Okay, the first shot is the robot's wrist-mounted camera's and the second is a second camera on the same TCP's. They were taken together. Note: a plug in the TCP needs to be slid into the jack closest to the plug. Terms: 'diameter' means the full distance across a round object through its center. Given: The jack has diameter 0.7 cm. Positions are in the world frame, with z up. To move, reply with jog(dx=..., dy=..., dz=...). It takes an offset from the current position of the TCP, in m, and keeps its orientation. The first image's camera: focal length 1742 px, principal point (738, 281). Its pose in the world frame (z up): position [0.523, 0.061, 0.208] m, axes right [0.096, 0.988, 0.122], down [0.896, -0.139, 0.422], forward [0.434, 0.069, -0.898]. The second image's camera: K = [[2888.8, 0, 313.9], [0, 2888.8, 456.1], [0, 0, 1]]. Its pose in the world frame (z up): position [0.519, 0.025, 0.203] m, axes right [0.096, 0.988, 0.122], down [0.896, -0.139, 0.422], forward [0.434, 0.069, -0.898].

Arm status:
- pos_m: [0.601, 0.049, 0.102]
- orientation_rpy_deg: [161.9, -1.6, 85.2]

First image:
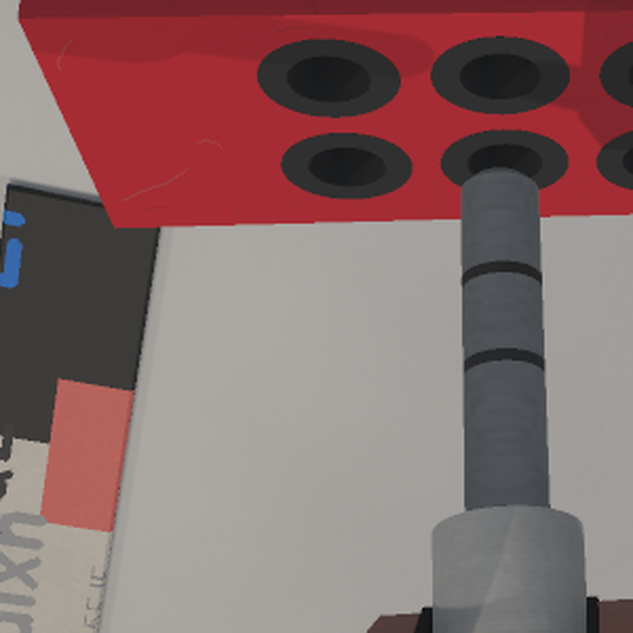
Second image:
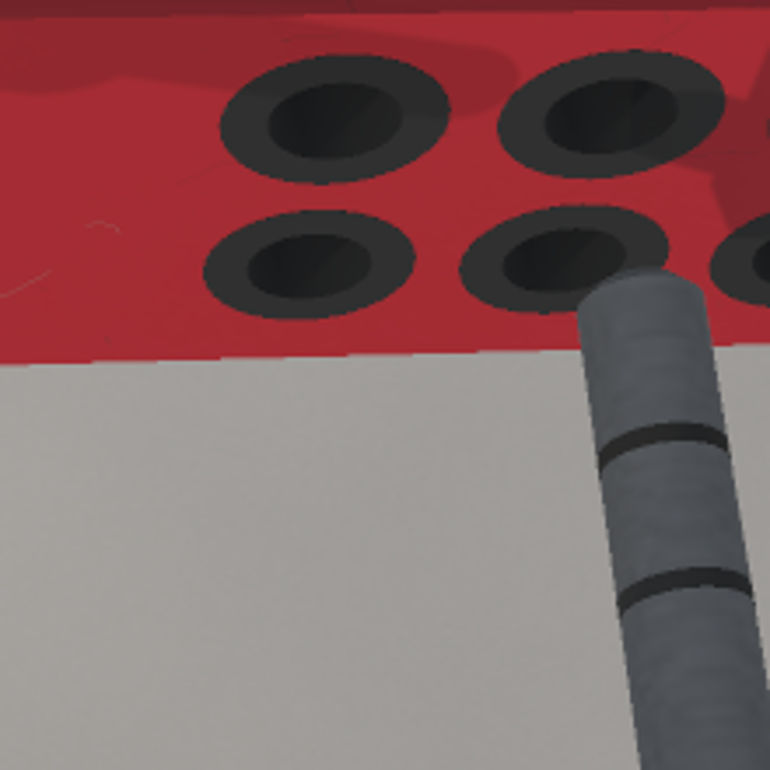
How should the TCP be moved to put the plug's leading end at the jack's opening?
jog(dx=-0.006, dy=0.001, dz=-0.009)

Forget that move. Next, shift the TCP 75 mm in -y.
jog(dx=0.000, dy=-0.075, dz=0.000)
